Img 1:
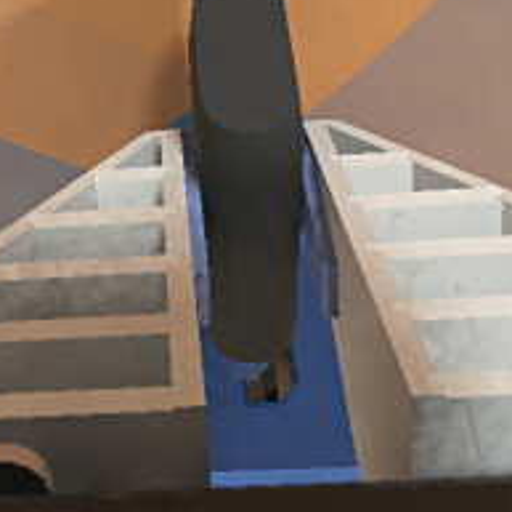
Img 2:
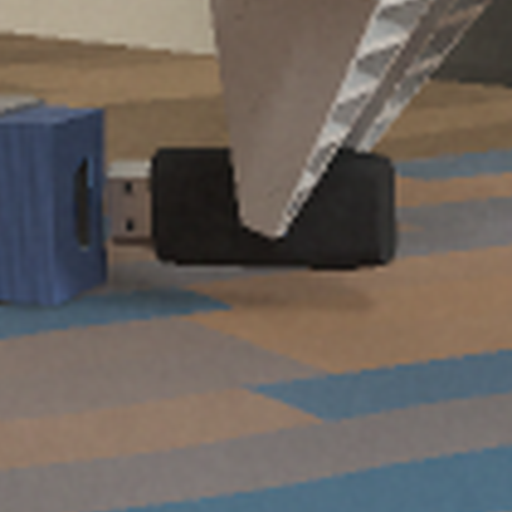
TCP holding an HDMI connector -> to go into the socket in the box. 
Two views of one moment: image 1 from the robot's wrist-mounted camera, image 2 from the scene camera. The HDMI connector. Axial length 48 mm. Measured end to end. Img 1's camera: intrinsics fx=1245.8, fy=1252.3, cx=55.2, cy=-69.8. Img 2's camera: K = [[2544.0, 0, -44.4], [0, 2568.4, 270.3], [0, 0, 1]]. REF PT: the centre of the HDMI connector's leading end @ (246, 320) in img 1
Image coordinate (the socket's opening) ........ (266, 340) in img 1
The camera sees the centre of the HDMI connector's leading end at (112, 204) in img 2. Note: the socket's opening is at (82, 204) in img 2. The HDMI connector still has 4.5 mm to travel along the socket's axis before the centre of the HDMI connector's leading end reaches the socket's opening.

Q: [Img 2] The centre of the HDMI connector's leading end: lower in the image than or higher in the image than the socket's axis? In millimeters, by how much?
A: 0 mm
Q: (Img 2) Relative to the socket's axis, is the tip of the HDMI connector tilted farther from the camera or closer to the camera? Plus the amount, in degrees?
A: farther, 2°
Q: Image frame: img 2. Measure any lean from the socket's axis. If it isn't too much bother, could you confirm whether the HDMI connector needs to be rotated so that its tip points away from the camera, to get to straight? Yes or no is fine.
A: No
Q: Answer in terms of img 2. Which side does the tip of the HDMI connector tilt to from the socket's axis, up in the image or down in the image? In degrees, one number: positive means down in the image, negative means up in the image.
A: +2
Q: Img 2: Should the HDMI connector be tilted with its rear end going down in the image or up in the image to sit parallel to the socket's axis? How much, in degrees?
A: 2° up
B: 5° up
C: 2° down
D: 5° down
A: C
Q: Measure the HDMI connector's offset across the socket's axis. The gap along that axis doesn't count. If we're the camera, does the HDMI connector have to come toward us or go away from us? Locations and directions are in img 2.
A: toward us
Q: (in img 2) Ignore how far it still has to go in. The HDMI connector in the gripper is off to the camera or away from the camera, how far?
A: Away from the camera, 2 mm.
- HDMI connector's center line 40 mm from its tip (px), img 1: (244, 104)
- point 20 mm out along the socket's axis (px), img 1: (261, 242)
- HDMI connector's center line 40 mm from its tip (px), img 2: (339, 209)
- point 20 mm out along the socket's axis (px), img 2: (194, 211)
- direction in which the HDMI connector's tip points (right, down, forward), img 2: [-0.87, -0.03, 0.49]
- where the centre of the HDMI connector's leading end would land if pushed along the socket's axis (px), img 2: (87, 202)
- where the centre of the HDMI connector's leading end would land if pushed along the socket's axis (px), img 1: (247, 341)
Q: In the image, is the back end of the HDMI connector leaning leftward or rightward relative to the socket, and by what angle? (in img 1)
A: Rightward, 2°
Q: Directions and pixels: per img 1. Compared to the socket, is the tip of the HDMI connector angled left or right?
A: Left.
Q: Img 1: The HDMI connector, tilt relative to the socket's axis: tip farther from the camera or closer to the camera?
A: farther
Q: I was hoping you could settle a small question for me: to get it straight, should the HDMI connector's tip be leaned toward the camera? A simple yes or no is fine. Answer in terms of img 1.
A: Yes
